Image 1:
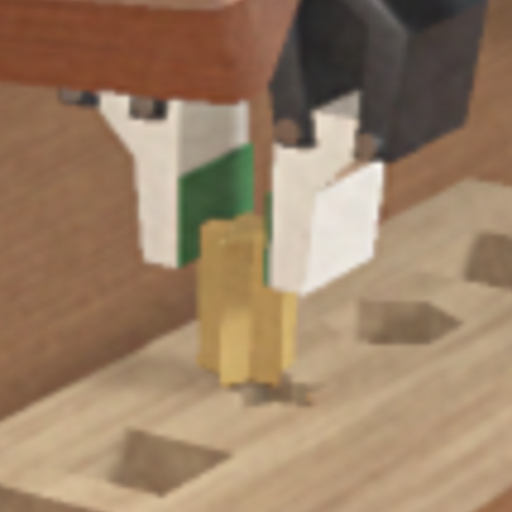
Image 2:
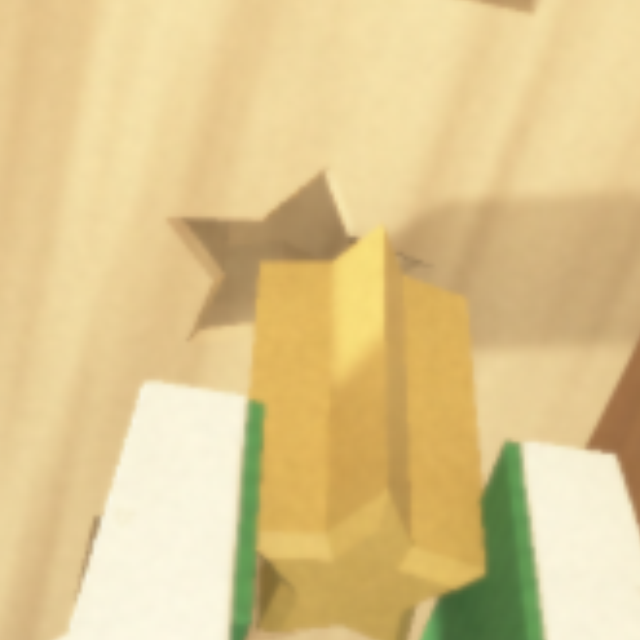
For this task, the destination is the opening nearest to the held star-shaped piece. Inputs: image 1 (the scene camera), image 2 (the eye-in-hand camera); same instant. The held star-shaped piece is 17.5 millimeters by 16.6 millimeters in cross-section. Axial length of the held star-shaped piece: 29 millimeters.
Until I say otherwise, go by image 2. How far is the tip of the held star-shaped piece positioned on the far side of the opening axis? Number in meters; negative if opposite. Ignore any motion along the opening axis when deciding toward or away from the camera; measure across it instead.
+0.0005
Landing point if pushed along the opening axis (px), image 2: [356, 282]
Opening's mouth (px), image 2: [294, 277]
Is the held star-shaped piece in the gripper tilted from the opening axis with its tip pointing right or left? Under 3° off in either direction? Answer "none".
none
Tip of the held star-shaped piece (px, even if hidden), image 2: [356, 294]
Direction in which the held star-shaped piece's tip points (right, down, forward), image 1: [0.00, 0.90, 0.44]
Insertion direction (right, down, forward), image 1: [0.01, 0.90, 0.44]
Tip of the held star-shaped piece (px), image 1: [246, 376]
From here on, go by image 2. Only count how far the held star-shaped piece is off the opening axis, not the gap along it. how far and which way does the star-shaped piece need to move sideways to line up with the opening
5.3 mm left
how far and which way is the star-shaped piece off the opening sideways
5.3 mm right
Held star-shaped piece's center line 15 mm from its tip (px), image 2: [355, 434]
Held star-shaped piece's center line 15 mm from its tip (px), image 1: [248, 297]
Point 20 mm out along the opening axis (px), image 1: [276, 282]
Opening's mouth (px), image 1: [273, 388]
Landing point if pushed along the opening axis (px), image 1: [246, 383]
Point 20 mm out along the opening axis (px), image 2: [285, 467]
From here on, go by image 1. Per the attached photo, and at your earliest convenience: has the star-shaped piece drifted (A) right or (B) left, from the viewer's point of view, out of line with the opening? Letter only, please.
B
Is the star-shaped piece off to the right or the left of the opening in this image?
The left
